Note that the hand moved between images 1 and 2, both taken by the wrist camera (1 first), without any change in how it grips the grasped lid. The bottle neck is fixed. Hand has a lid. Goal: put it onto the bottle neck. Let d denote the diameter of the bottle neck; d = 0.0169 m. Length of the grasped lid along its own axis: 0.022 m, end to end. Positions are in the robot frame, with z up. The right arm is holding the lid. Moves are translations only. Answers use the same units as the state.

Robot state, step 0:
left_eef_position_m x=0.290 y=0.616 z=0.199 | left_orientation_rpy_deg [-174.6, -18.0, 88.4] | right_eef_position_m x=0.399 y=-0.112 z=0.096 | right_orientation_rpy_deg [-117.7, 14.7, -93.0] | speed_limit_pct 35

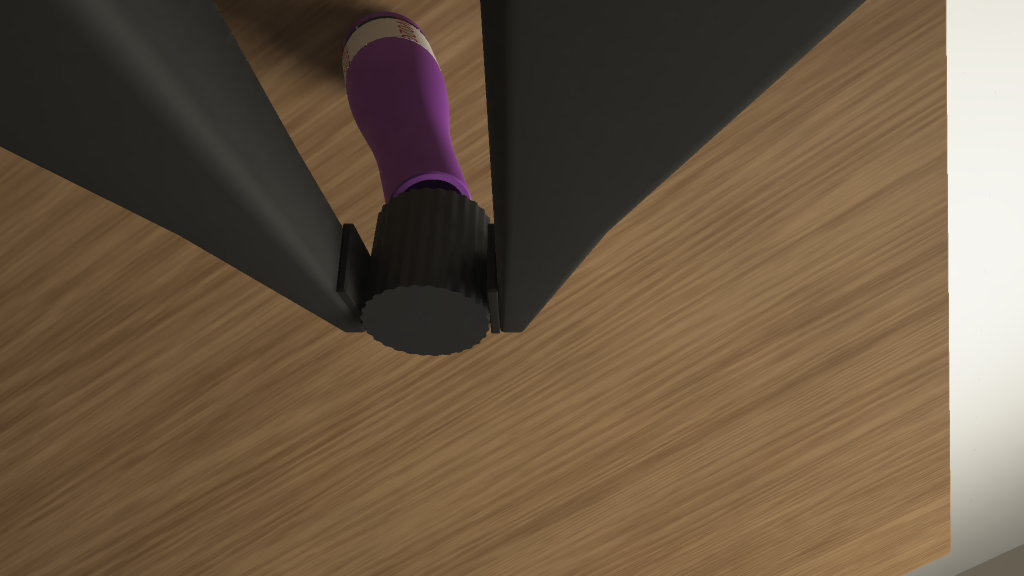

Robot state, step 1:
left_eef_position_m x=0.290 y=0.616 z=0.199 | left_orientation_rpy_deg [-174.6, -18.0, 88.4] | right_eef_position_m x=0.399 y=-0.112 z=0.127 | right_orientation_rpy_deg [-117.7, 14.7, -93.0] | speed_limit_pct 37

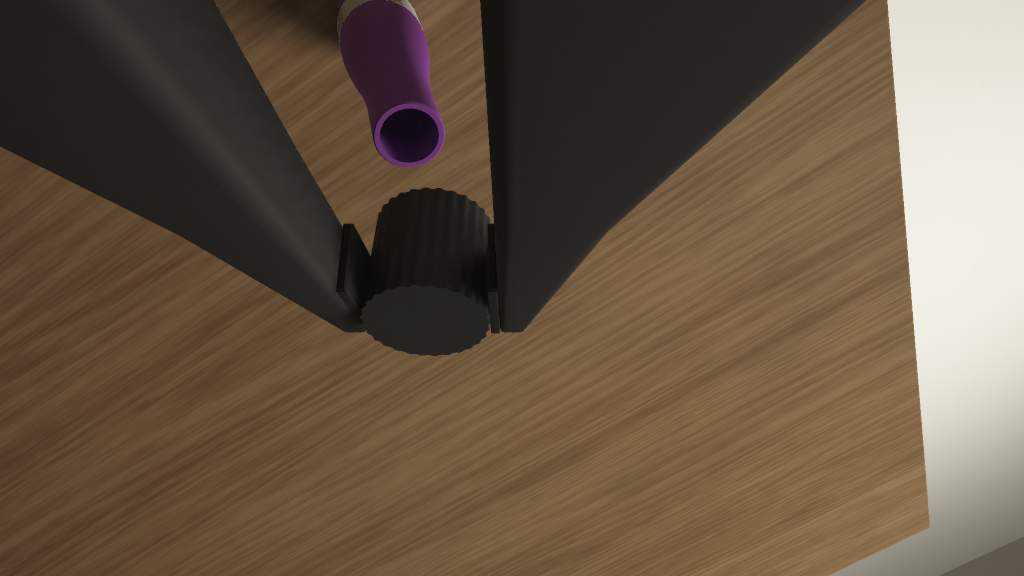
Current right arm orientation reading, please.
[-117.7, 14.7, -93.0]
